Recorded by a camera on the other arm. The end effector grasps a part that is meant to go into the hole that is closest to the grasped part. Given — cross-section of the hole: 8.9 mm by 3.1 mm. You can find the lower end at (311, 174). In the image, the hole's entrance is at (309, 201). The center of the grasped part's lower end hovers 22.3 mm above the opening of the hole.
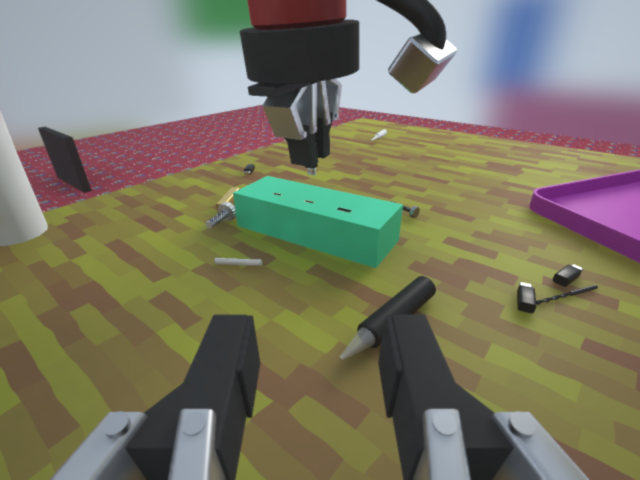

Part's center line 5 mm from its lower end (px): (311, 169)
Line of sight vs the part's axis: 73.3°
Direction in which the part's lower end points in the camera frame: [0.06, 0.89, 0.46]
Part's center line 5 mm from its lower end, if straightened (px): (311, 169)
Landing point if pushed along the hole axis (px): (312, 198)
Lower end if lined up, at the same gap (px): (308, 177)
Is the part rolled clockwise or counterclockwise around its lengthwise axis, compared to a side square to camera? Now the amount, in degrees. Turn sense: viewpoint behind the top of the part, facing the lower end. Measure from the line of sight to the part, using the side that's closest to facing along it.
Unclear from this view: probably between 64.0° clockwise and 15.0° clockwise. I'd look again from closer, or from another side.
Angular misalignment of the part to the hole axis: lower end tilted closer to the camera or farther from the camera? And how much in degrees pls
Unclear from this view: somewhere between 23.0° closer and 5.0° farther. I'd look again from closer, or from another side.
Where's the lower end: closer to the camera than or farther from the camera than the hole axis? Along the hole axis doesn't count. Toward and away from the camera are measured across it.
Farther
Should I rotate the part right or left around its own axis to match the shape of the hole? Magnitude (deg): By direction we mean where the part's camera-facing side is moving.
Hard to tell from this view: probably between 27.0° left and 23.0° right. A closer look or another angle would help.
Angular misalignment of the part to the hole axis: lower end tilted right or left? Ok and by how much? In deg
Can't tell exactly from this view: probably between 16.0° left and 11.0° right. I'd look again from closer, or from another side.
